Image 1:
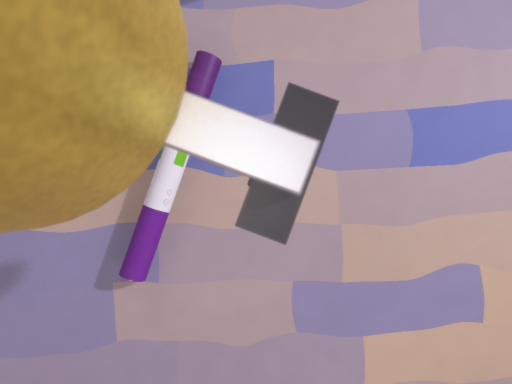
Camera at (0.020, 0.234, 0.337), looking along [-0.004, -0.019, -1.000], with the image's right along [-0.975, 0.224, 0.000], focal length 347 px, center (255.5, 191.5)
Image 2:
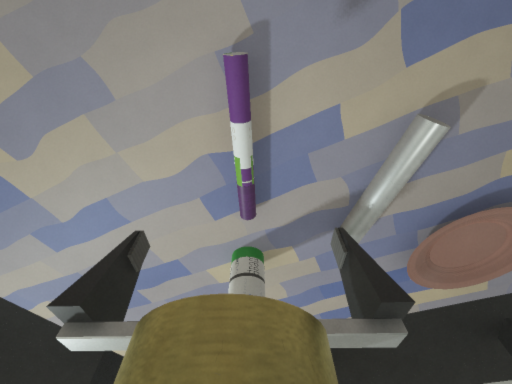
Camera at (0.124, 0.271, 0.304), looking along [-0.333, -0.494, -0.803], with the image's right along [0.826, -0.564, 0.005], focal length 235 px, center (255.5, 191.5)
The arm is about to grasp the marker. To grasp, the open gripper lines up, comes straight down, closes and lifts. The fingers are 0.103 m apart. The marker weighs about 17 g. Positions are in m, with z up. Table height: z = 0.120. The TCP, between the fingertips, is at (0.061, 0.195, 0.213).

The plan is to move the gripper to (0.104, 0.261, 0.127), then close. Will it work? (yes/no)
yes

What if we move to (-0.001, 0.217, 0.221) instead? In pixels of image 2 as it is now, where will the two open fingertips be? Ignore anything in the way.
(40, 268) and (219, 266)

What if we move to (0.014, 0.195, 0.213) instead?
(96, 267) and (261, 265)
